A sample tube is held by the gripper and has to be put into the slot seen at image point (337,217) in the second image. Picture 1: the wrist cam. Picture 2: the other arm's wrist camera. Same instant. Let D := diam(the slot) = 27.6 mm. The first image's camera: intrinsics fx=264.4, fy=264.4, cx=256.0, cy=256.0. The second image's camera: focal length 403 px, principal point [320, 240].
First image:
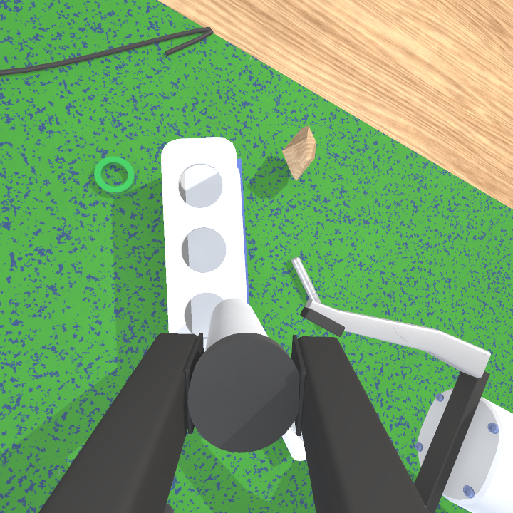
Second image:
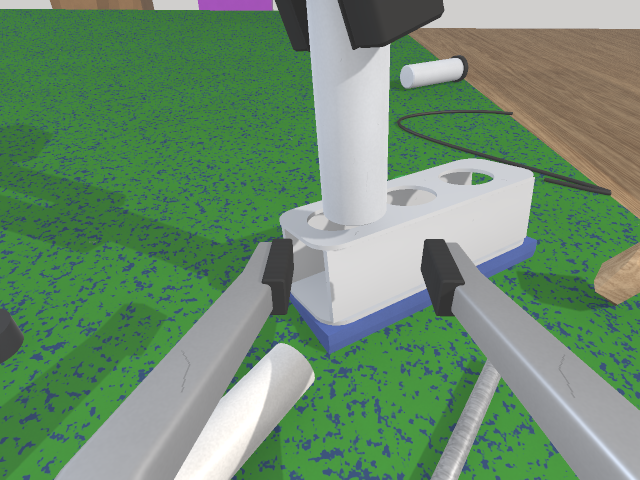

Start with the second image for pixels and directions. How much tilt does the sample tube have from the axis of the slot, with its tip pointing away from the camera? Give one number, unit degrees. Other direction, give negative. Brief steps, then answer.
If it were straight, the sample tube would be seen about 67° from end-on
It's seen about 60° from end-on
Its back end leans 67 - 60 = 7° toward the camera, so its tip points away from the camera
=> +7
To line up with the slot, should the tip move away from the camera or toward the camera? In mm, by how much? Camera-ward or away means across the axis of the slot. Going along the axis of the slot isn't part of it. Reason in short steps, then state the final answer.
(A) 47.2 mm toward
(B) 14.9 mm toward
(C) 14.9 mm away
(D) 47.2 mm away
The second image: tip at [354, 210], slot at [337, 217]
The first image: tip at [233, 319], slot at [206, 315]
Let g be the gap along the axis, d the offset away from the second image's camera, and s the offset to the right in the second image
s ≈ 7.1 mm
In the second image it looks 2.0 mm out along the axis: 0.92 g + 0.4 d - 0.01 s = 2.0
In the first image it looks 12.2 mm across the axis (right is positive): -0.96 d - 0.29 s = 12.2
Solving: g = 8.7 mm, d = -14.9 mm
=> C
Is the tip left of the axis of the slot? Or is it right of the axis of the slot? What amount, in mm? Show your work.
Tip at [354, 210], slot at [337, 217]
Gap along the axis ≈ 8.6 mm
Pushed straight in, it lands at [355, 230]
Its miss has a component of 16.8 px right
Scale that way ≈ 2.37 px/mm
Offset = 16.8 / 2.37 = 7.1 mm
=> Right, 7.1 mm
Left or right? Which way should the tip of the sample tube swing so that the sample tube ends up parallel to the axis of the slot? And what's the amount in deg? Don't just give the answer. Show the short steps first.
Tip at [354, 210]
50 mm back along its center line: [350, 78]
If it were straight, that would be at [346, 75]
The difference has a component of 3.4 px right
At about 3.0 px/mm, that's 3.4 / 3.0 = 1.1 mm
Its back end leans asin(1.1 / 50) = 1° that way, so its tip points left
=> Right, 1 degree
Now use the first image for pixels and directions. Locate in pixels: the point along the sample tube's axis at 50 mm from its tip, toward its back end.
[238, 352]
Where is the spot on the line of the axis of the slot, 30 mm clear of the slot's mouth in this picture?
[195, 327]
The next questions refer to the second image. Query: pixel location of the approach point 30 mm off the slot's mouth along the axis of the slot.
[332, 149]
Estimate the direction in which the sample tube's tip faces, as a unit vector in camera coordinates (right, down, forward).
[0.07, 0.82, 0.56]
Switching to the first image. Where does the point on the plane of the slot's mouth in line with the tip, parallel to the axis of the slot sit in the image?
[234, 316]
